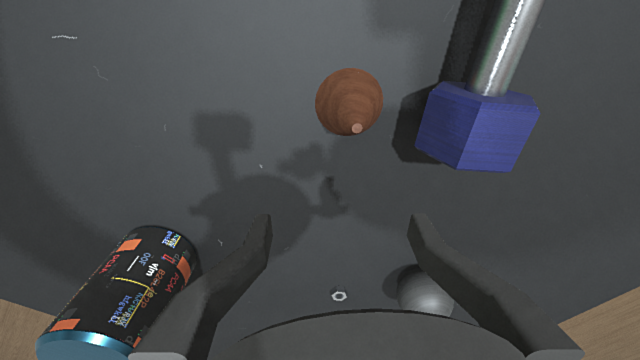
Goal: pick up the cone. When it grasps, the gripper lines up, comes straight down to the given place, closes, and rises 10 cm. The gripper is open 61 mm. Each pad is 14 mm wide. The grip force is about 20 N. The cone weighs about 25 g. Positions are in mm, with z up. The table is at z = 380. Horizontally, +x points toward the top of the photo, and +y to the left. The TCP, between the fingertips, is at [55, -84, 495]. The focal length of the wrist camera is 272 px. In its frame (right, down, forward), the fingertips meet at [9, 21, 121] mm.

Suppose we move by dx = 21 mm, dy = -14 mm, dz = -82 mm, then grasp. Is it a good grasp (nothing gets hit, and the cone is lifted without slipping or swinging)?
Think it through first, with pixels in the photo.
Open fingertips: [307, 118] and [399, 118]
Their height above the table: 33 mm
Way in: clear.
The fingers overlap it by 18 mm from their tips.
Width at the pads: 21 mm
Once gripped, the pads press on it about 25° from head-on.
Weight: about 25 g
Center of mass: [350, 109], 0 mm horizontally from the middle of where it's gripped
The pads can hold that.
Answer: Yes.

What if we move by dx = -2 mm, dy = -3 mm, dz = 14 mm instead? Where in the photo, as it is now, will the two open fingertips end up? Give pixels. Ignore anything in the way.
[273, 254] and [424, 253]

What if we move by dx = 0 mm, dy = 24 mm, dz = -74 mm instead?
[251, 152] and [342, 152]
